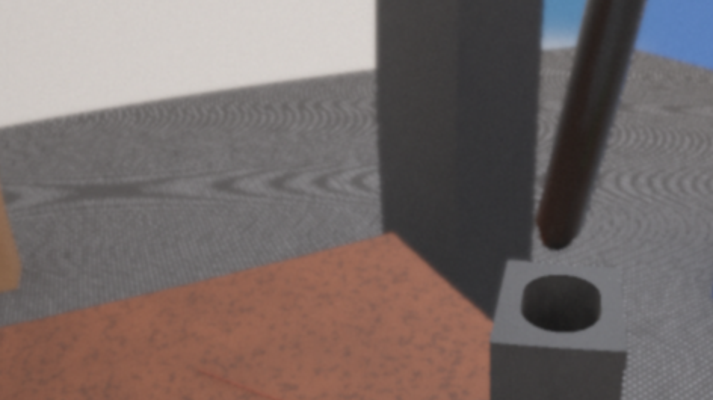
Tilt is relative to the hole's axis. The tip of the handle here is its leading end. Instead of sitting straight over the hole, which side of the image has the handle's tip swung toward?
Left

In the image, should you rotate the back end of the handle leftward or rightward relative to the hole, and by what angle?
Leftward, 9°

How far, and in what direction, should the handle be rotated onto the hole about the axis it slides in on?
10 degrees counterclockwise

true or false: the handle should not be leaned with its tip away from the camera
true

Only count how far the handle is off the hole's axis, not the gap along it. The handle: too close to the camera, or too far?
Too close

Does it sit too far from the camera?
No.

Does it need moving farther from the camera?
Yes.

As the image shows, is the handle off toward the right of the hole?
No

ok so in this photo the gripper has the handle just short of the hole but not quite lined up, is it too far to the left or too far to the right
too far to the left
